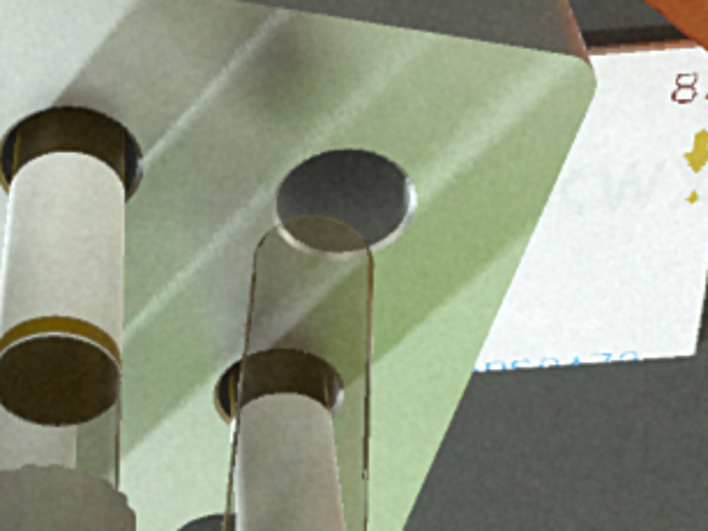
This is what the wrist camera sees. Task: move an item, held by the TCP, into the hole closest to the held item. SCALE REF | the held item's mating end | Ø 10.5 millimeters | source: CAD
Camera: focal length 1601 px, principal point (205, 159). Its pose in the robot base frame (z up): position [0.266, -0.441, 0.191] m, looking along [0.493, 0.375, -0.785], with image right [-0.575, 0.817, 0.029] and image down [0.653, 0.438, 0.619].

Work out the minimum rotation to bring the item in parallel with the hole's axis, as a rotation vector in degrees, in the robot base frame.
[-6, -4, 0]

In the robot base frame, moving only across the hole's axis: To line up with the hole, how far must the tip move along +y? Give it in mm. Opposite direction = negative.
7

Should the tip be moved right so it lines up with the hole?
yes

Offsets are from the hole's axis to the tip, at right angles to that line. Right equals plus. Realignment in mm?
3 mm

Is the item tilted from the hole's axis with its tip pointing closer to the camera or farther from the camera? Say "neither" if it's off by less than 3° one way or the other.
neither

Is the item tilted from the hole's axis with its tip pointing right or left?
right

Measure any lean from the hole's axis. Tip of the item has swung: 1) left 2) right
2

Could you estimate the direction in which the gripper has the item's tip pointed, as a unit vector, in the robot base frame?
[-0.07, 0.11, -0.99]

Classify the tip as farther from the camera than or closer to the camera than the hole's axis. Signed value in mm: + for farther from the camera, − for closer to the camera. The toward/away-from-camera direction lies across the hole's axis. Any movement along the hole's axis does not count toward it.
-7

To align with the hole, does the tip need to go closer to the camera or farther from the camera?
farther
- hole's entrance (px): (343, 205)
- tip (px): (314, 256)
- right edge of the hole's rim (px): (410, 196)
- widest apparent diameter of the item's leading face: 108 px
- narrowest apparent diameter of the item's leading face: 80 px
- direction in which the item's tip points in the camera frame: [0.10, -0.62, 0.78]
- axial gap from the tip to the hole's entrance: 15 mm
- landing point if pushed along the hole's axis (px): (301, 154)
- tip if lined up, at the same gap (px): (359, 308)
